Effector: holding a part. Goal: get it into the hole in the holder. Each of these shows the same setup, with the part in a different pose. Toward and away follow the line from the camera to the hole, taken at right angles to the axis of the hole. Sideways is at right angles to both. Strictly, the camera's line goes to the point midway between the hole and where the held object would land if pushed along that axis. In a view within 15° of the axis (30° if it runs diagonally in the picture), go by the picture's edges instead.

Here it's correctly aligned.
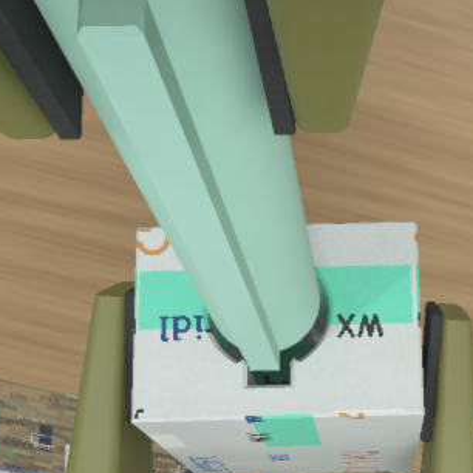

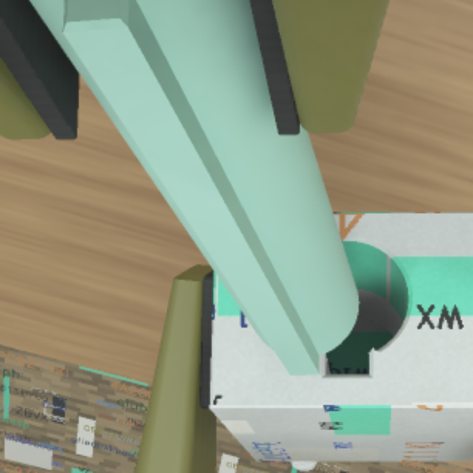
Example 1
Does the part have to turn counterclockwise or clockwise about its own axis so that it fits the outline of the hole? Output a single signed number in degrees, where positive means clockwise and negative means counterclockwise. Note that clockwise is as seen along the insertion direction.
2
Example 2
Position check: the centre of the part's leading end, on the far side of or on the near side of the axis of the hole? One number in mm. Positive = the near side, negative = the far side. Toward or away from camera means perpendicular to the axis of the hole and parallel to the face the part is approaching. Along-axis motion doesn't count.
1.1
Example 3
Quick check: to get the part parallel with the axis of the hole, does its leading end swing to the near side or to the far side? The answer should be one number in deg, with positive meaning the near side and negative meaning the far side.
-3
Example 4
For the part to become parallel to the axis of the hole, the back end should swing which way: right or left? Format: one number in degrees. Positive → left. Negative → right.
-5
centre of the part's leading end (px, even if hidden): (304, 306)
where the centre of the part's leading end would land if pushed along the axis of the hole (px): (306, 310)

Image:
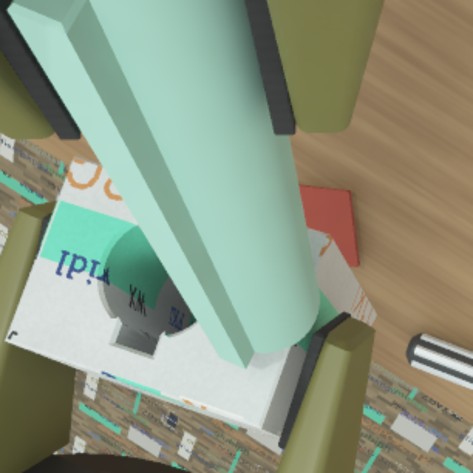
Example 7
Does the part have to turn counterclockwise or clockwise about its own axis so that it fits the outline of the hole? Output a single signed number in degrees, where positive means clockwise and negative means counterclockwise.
-5
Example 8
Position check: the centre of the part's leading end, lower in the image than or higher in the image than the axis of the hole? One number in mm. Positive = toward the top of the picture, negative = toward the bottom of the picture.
-5.4
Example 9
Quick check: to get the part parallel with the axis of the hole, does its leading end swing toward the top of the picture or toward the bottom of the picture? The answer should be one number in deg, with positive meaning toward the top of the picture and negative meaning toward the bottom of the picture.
6
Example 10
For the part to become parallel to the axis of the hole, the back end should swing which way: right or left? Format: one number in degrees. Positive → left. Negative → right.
7
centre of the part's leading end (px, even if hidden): (265, 301)
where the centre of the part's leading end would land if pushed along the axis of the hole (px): (267, 303)

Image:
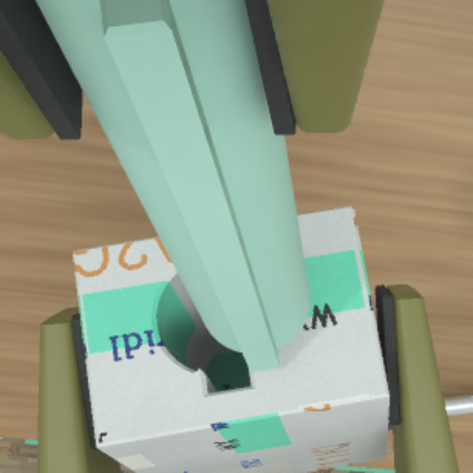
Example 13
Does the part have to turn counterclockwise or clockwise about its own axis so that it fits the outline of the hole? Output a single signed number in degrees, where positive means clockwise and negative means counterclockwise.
-1
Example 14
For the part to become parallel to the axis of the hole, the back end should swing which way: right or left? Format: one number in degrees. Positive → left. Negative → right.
1
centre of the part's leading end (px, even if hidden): (255, 302)
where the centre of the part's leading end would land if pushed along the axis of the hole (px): (257, 306)

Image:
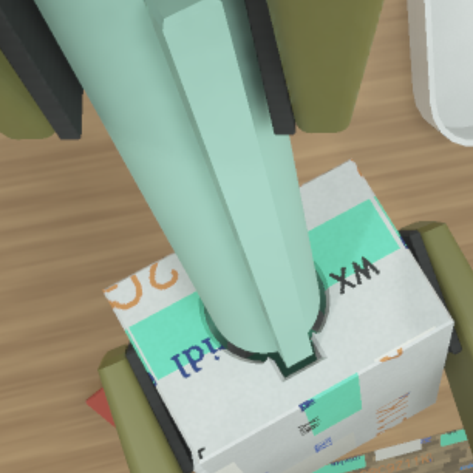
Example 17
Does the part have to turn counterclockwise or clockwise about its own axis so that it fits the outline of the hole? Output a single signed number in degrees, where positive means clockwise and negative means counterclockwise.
0
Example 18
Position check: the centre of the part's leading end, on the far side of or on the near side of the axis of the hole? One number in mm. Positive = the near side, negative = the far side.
0.9
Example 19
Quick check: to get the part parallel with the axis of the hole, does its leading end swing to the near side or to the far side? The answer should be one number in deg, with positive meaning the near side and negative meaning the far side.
0
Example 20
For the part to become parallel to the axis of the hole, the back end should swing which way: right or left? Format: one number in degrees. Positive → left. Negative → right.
0
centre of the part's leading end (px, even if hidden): (265, 301)
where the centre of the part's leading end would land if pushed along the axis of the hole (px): (266, 305)

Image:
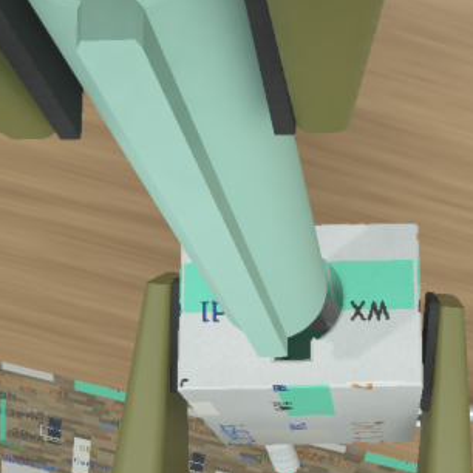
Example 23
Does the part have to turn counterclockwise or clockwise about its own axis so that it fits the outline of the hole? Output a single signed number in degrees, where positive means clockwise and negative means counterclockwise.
1
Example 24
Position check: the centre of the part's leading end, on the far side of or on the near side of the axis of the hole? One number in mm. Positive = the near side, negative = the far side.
9.5
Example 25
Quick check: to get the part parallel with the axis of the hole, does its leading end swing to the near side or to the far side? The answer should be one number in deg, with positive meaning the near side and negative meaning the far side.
2
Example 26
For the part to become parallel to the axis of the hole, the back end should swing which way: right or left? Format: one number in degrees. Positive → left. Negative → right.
-1
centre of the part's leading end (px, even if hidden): (272, 287)
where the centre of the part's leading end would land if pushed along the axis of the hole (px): (290, 343)

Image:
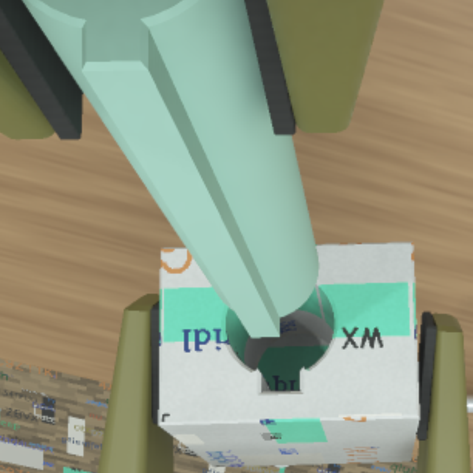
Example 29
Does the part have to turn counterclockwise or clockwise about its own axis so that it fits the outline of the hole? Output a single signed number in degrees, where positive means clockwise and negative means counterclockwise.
0
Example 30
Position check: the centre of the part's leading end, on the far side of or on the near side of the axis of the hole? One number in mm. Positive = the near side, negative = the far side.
-3.0
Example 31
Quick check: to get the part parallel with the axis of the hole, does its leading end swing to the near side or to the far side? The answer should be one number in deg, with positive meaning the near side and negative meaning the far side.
3
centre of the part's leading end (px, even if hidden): (264, 267)
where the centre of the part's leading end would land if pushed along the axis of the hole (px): (278, 306)
